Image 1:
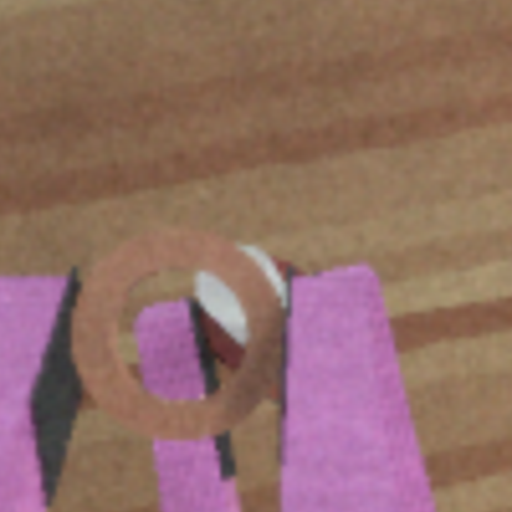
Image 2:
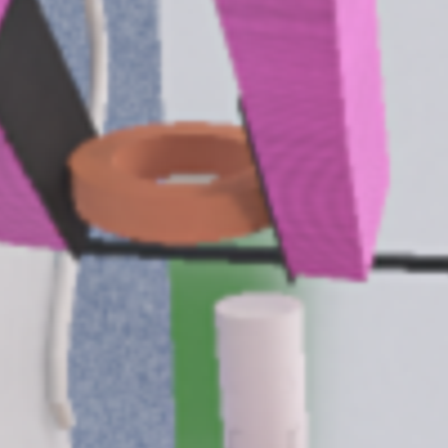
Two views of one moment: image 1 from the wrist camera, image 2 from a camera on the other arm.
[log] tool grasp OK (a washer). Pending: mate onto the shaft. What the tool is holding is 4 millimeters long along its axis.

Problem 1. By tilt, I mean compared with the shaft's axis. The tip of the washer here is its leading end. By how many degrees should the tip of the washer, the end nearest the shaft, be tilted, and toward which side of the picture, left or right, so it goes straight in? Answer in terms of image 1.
3° to the right

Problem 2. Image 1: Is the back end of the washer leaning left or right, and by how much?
Right, 3°

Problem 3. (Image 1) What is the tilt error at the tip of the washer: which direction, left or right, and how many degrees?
Left, 3°

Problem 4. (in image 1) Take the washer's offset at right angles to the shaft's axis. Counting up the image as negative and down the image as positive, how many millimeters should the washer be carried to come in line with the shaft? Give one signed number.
-6.6 mm

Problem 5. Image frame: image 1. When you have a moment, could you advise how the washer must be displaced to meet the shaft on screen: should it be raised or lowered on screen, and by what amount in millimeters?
Raised, 6.6 mm

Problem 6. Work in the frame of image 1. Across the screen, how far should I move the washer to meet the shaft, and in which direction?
3.8 mm to the right

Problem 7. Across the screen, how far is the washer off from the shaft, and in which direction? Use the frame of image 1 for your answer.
3.8 mm to the left

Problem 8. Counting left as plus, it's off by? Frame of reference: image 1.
3.8 mm

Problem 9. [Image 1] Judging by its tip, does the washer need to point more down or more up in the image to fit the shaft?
down

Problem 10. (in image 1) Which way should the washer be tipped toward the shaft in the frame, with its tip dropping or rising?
dropping
